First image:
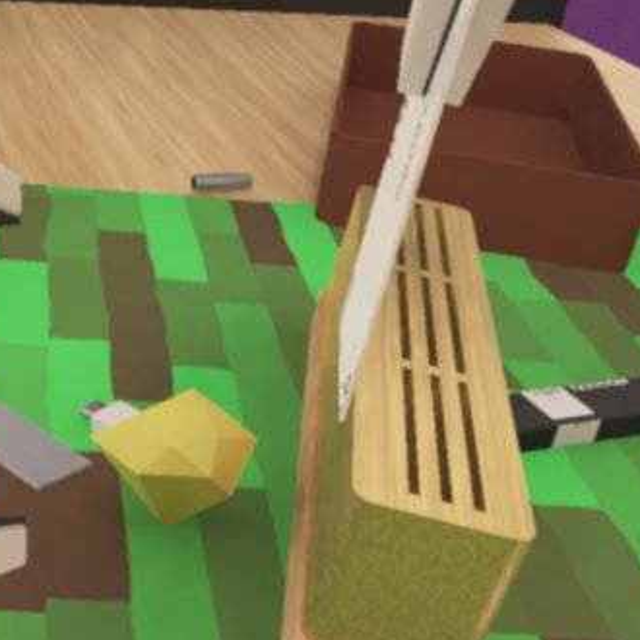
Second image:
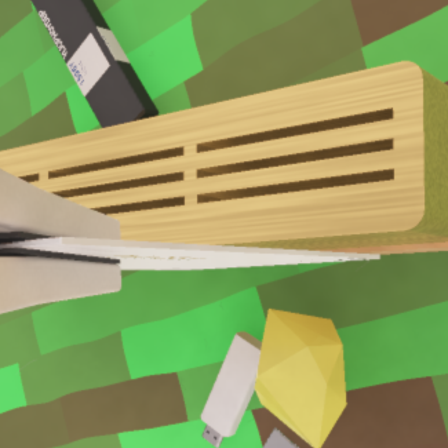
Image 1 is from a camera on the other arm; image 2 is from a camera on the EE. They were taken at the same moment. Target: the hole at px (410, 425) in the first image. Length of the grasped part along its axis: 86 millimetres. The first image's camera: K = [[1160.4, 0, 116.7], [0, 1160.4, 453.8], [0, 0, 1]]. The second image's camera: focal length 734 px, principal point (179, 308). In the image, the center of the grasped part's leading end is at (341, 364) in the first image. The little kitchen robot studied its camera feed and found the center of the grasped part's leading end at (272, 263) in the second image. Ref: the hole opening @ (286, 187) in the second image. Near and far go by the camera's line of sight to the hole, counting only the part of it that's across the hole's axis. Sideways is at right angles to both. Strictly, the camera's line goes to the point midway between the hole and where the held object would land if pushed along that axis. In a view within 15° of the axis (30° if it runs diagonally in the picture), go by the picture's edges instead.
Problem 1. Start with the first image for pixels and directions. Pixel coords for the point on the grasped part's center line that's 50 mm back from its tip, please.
(410, 139)

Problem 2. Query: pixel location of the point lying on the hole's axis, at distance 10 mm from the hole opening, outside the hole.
(424, 388)

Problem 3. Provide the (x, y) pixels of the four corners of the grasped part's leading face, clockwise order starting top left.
(340, 317), (343, 318), (343, 419), (338, 418)

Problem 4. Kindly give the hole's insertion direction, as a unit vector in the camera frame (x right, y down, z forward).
[-0.18, 0.81, 0.56]

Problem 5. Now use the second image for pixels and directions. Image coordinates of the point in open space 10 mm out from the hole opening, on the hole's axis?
(265, 182)

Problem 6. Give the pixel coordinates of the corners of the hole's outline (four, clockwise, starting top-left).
(196, 194), (393, 168), (394, 179), (197, 203)

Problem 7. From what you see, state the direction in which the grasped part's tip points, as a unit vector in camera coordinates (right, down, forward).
[0.66, -0.03, 0.75]

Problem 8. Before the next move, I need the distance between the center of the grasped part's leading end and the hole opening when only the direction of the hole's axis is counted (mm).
12.3 mm

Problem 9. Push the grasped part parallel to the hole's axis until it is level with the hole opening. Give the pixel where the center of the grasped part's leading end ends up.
(298, 265)

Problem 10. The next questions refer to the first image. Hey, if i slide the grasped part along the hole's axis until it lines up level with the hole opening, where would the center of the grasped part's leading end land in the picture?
(325, 411)

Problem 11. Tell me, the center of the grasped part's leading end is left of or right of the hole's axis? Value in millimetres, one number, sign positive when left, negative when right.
18.6

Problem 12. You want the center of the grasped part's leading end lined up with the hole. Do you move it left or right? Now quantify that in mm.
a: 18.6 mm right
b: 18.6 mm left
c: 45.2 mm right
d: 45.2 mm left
a

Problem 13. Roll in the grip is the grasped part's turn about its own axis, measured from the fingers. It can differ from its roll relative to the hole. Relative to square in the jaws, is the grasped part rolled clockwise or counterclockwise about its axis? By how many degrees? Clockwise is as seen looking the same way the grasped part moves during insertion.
0.0 deg

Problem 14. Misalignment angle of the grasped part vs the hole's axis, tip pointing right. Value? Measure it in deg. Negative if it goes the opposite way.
1.5

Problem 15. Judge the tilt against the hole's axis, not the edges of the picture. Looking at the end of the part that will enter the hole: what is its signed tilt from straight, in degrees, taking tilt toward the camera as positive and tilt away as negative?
2.5°

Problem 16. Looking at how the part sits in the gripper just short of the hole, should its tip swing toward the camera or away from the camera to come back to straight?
Its tip should swing 2.5° away from the camera.

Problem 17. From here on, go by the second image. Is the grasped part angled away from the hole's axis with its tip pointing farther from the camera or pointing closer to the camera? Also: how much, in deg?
Closer, 2.4 deg

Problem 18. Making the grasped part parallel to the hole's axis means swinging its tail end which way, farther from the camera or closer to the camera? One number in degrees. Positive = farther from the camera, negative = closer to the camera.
-2.4
